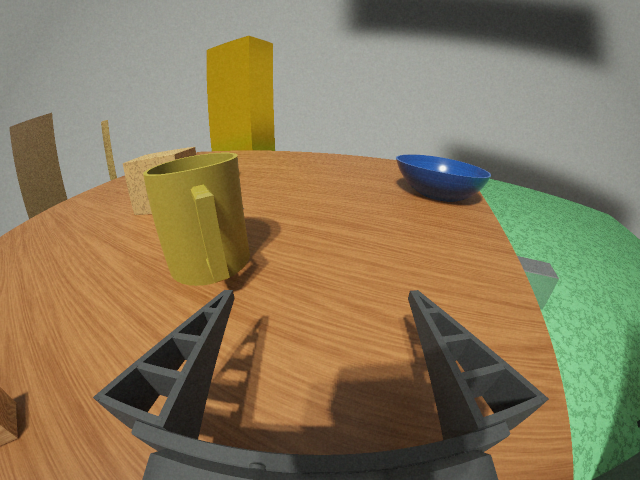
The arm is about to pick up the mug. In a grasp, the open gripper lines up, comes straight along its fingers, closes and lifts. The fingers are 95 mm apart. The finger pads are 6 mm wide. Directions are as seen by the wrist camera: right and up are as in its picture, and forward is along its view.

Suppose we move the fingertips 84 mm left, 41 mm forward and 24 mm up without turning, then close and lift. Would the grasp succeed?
Yes.

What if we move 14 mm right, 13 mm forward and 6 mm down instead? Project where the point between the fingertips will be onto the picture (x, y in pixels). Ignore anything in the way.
(345, 301)

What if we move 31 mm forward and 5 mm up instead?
(321, 279)

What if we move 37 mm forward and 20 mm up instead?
(321, 254)

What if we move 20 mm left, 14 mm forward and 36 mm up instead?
(286, 228)
